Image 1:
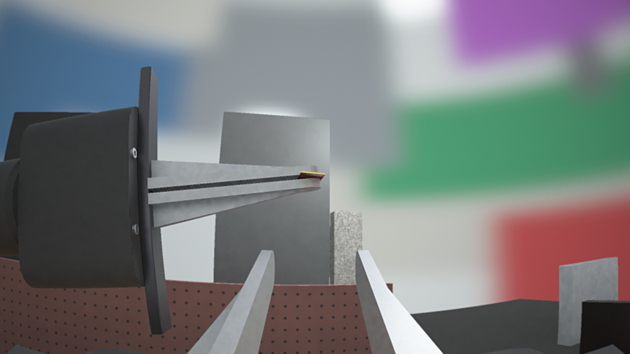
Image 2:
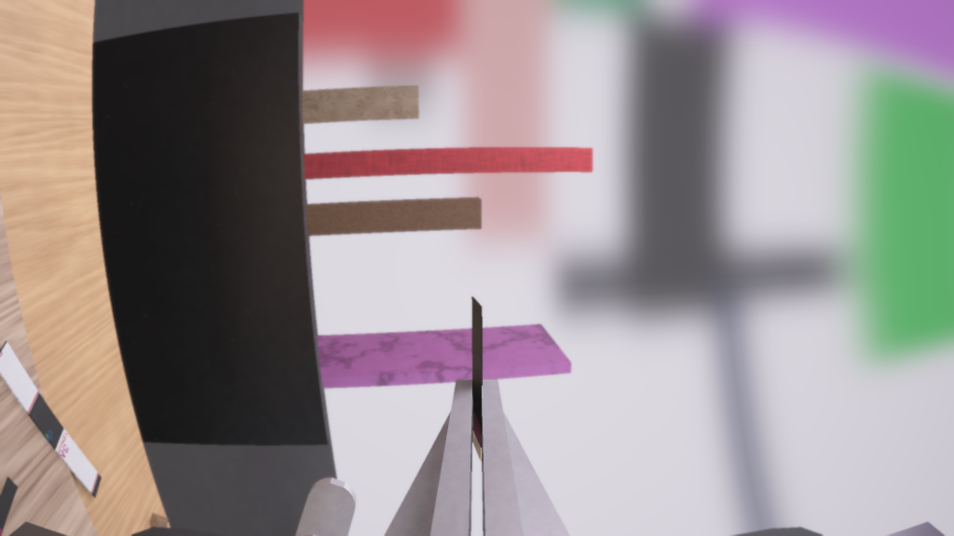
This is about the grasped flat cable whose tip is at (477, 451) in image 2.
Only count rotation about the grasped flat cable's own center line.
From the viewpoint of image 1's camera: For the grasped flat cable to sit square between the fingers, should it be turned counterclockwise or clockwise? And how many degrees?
Counterclockwise, 11.0°

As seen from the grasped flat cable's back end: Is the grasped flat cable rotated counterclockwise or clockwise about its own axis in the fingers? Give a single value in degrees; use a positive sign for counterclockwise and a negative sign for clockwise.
+11.0

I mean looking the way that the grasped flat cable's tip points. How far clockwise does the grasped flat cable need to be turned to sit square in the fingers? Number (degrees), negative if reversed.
+11.0

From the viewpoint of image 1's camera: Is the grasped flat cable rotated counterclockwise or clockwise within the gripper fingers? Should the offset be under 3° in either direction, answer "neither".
Clockwise
